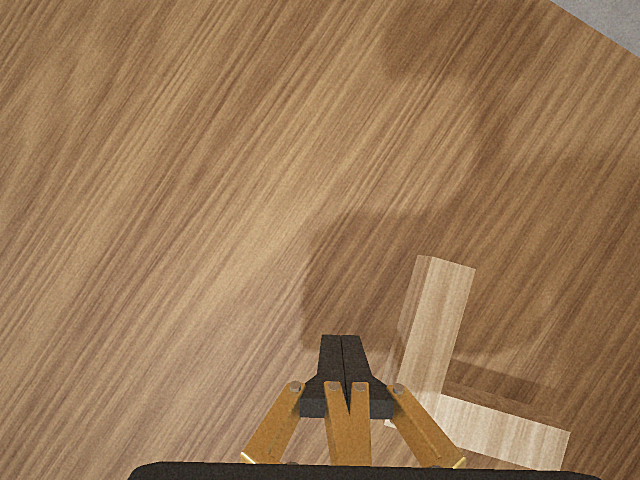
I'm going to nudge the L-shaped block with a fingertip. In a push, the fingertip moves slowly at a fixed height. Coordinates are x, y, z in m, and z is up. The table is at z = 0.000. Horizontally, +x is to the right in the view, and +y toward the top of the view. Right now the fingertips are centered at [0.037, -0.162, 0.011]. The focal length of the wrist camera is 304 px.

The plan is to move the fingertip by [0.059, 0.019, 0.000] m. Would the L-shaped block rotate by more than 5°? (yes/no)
yes

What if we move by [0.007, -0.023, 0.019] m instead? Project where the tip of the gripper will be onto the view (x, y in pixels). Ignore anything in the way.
[359, 406]

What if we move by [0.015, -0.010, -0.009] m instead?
[366, 355]
